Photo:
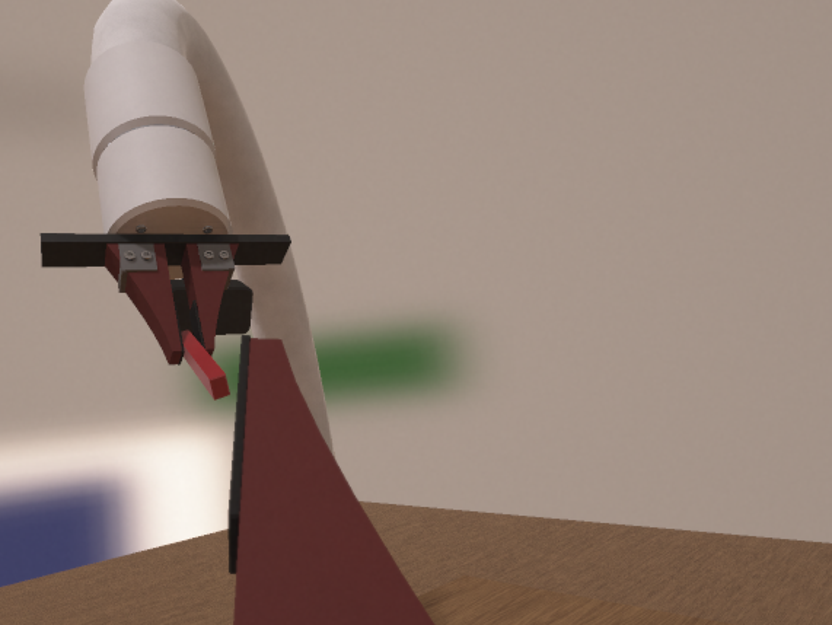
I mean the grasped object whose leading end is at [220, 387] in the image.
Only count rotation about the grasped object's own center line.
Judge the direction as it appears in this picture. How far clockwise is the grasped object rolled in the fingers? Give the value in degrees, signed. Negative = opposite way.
-14.7
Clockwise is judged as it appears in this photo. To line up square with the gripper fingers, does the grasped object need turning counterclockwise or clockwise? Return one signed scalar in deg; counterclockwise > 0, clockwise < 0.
-14.7
